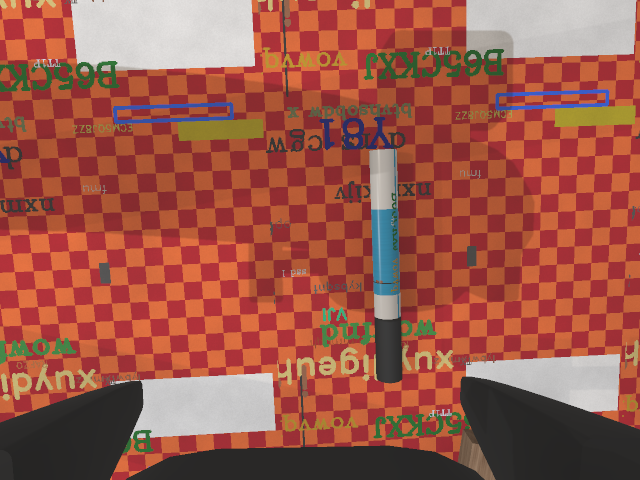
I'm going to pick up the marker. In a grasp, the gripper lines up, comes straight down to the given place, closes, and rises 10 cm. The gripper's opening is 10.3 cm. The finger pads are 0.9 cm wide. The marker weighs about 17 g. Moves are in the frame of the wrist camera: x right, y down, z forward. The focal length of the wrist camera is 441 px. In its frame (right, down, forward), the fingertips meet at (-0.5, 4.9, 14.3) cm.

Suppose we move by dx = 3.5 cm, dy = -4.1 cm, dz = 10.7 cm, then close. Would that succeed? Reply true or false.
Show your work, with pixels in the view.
Open fingertips: (281, 255) and (461, 255)
Their height above the table: 2.4 cm
Way in: clear.
Between the pads: nothing. They close 0.7 cm short of it.
Answer: false

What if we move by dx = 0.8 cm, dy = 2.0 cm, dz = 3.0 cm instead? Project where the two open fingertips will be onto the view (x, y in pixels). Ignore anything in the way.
(195, 419) and (456, 415)

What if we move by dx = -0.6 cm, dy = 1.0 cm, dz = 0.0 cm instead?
(125, 426) and (442, 421)
